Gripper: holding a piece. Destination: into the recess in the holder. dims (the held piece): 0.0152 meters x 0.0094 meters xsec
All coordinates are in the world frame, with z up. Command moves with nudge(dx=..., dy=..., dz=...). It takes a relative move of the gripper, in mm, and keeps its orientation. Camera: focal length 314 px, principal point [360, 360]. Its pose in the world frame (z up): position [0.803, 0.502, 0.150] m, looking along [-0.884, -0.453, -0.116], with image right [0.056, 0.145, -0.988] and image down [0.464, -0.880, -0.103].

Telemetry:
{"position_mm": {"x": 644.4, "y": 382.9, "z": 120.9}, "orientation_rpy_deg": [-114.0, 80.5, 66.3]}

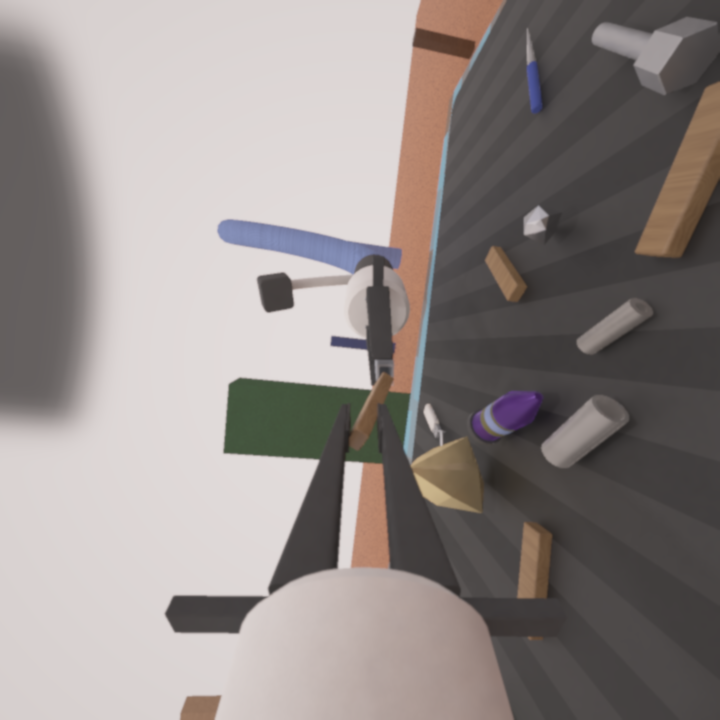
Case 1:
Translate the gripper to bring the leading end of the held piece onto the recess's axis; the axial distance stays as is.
nudge(dx=0.1, dy=-2.8, dz=-2.1)
